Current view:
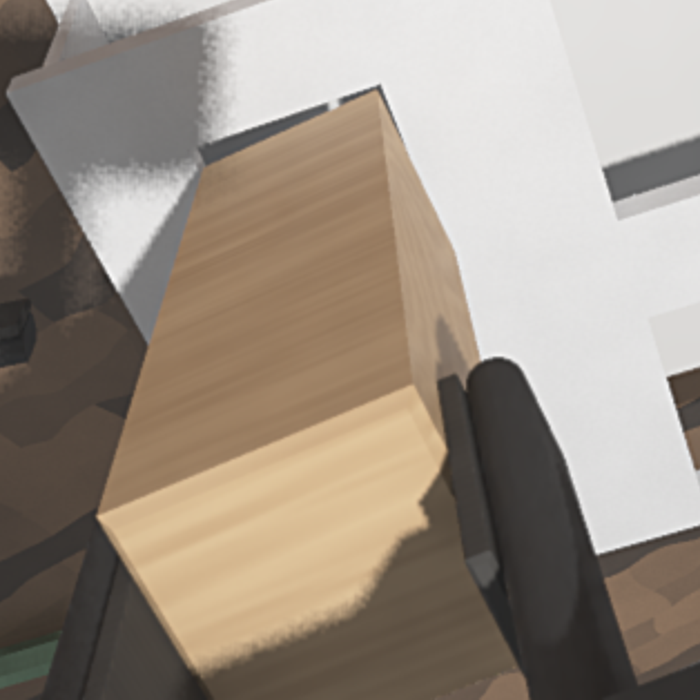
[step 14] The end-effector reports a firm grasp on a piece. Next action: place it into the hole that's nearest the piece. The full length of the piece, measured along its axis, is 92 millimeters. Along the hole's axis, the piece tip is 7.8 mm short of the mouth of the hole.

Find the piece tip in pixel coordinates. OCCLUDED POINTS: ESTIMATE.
x=330, y=207
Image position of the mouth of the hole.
x=319, y=197
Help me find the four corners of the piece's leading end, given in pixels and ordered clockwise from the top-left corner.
x=214, y=168, x=373, y=96, x=445, y=245, x=290, y=312
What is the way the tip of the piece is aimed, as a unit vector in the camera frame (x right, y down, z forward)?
[0.00, -0.26, 0.97]
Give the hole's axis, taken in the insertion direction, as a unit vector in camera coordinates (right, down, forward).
[-0.04, -0.45, 0.89]
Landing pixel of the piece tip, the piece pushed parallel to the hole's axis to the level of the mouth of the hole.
x=328, y=181
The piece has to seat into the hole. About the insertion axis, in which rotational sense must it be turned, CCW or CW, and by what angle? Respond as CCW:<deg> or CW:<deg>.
CW:5
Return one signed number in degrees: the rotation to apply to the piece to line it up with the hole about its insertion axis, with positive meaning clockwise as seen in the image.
5
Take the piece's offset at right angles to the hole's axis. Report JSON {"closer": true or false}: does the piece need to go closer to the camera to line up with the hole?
{"closer": false}
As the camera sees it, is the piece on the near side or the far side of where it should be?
the near side
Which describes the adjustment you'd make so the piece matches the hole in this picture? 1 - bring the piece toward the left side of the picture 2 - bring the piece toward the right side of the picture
1
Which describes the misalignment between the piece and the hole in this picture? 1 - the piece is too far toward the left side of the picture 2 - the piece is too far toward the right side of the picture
2
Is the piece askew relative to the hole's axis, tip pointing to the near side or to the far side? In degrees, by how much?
12° to the far side
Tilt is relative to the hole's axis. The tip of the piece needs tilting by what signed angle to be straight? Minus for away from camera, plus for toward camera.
+12°
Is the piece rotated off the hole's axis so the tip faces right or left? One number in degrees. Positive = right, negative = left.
+2
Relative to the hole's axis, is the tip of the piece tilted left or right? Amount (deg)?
2° right
